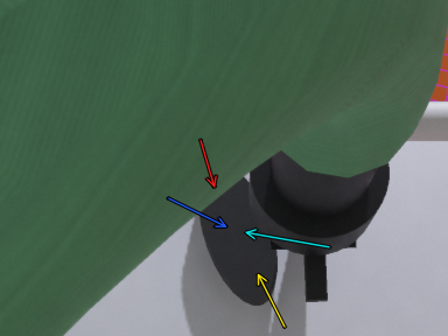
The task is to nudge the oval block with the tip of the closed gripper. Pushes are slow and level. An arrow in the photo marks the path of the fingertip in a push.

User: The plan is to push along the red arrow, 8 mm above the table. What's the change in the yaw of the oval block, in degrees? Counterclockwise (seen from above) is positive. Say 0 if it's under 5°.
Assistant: 0
